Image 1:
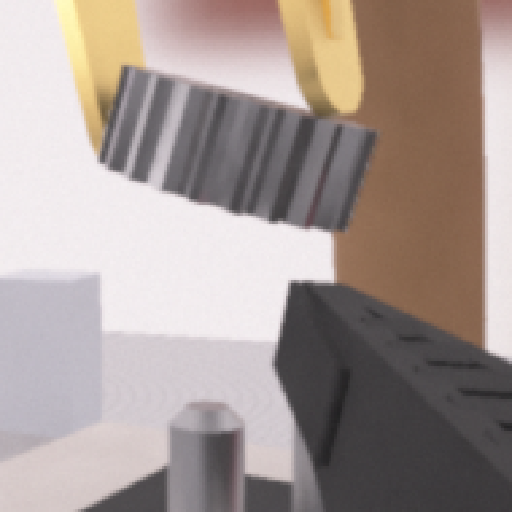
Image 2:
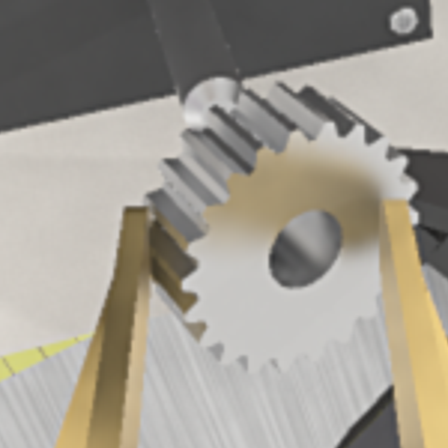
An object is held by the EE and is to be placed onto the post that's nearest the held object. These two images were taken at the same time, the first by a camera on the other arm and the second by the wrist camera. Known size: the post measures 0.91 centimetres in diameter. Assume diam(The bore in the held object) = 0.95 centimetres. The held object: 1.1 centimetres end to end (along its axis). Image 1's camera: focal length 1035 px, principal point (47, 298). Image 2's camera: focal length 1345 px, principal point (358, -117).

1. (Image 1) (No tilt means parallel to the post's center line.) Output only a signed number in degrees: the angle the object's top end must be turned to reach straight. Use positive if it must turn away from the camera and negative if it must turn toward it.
5
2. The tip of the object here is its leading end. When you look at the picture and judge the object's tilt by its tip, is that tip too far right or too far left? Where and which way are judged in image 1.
The tip is too far left.
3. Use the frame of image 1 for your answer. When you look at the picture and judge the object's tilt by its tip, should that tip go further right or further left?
The tip should go further right.
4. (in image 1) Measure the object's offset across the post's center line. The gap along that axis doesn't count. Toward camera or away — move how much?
3 mm toward the camera.
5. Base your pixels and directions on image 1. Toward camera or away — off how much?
3 mm away from the camera.
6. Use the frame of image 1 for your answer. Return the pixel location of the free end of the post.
(206, 405)
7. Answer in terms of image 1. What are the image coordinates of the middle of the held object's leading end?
(221, 192)
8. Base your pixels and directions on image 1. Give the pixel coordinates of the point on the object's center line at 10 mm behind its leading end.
(246, 108)
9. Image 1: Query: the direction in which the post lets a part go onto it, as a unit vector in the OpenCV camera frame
[0.01, 0.99, 0.13]
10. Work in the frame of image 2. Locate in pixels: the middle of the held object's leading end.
(257, 202)
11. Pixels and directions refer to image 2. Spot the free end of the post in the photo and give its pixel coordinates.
(219, 114)
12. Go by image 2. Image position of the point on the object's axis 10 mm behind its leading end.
(300, 243)
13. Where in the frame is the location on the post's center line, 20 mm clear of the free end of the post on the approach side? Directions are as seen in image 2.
(250, 200)
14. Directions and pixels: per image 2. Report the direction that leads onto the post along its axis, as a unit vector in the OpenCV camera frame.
[-0.28, -0.36, 0.89]
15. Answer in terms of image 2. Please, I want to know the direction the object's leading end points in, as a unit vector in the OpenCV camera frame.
[-0.54, -0.26, 0.80]
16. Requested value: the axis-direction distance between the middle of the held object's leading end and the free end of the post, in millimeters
25 mm
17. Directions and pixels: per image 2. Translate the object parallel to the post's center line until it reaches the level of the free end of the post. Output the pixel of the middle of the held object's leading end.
(217, 95)
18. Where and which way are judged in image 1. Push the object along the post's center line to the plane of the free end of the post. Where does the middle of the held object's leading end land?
(218, 400)
